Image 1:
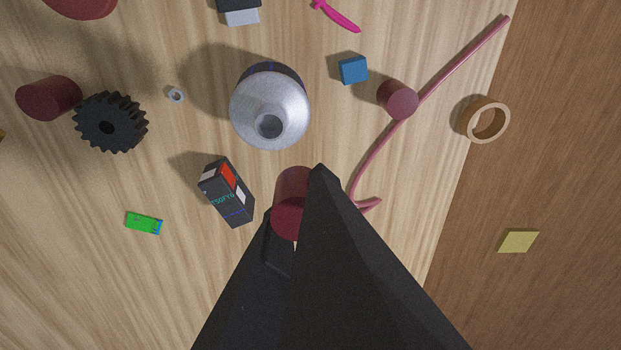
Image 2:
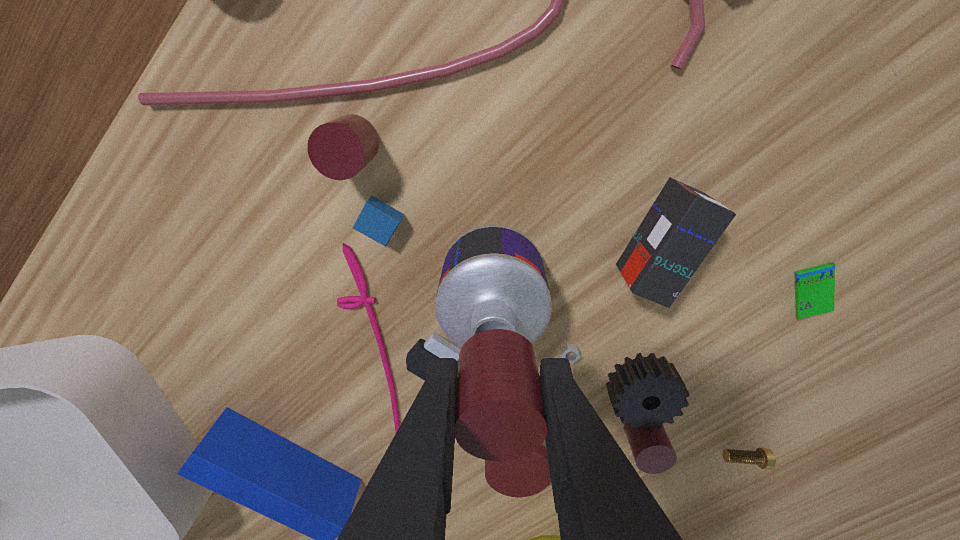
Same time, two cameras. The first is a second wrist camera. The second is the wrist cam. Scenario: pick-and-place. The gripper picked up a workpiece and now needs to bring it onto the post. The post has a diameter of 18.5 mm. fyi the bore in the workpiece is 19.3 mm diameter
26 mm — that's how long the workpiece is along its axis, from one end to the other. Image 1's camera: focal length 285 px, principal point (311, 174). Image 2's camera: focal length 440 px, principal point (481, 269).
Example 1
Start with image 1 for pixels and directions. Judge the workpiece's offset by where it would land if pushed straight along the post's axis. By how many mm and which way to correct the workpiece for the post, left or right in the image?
14.2 mm left
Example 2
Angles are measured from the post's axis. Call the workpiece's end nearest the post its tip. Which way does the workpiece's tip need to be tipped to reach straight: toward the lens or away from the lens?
Toward the lens, by 3°.
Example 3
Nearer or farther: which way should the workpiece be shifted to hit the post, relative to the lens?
Nearer
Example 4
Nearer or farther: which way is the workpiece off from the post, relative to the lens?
Farther
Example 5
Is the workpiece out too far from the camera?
Yes
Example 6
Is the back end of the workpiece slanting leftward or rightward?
It slants leftward.
